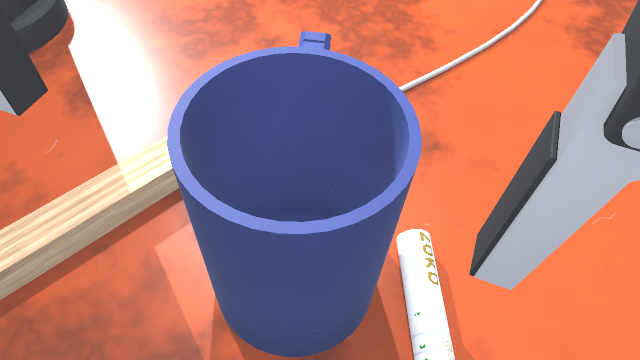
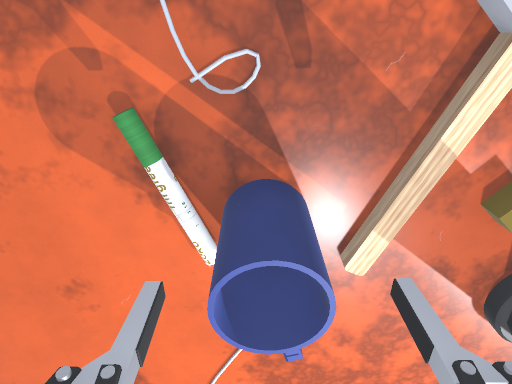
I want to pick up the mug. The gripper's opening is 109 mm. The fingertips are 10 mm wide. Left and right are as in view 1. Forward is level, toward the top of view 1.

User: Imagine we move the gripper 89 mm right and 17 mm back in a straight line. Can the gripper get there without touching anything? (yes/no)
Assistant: yes
